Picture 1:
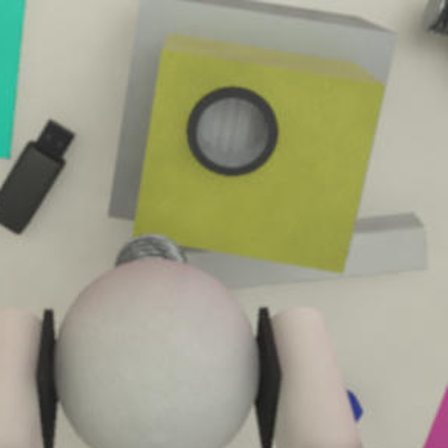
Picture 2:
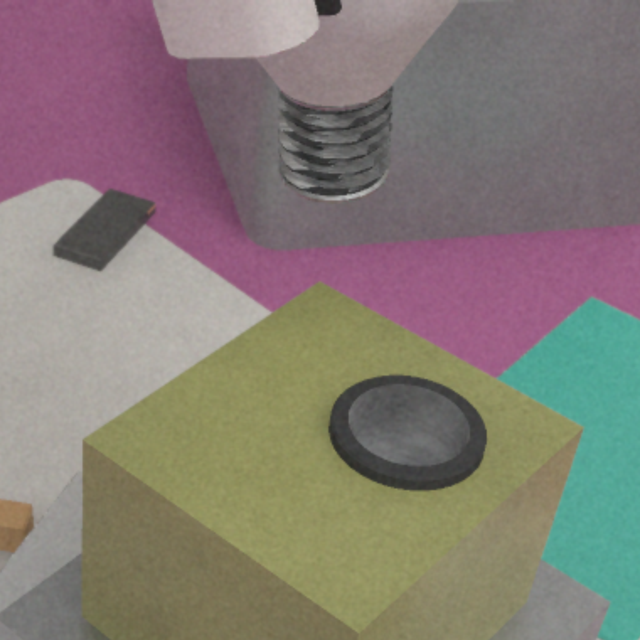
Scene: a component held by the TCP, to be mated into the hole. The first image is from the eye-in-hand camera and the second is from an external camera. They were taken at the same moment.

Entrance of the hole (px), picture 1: (232, 133)
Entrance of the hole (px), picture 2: (408, 423)
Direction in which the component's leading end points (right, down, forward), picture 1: [0.00, -0.29, 0.96]
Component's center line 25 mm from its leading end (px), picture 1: (153, 322)
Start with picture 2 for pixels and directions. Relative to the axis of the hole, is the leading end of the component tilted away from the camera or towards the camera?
Away
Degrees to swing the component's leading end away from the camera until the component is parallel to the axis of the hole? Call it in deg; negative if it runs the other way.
-3
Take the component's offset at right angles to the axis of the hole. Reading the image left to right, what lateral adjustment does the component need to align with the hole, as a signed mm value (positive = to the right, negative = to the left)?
+17.2 mm
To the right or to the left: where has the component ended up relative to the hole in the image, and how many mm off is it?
To the left, 17.2 mm
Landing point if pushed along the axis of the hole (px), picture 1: (156, 230)
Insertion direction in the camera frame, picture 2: [-0.03, 0.75, 0.66]
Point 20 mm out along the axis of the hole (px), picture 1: (235, 153)
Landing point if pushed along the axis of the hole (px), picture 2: (316, 295)
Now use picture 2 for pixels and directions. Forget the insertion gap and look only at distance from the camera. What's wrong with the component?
Too far from the camera.
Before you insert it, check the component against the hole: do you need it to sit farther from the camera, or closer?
Closer
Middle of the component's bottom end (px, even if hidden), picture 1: (150, 265)
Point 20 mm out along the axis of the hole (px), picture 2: (432, 316)
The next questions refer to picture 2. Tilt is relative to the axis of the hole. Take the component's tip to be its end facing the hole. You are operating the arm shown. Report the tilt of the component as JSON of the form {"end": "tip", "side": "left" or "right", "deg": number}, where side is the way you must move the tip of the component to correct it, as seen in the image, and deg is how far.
{"end": "tip", "side": "left", "deg": 6}
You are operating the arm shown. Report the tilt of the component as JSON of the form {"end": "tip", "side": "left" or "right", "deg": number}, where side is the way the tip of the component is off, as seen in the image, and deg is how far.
{"end": "tip", "side": "right", "deg": 6}
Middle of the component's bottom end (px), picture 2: (334, 173)
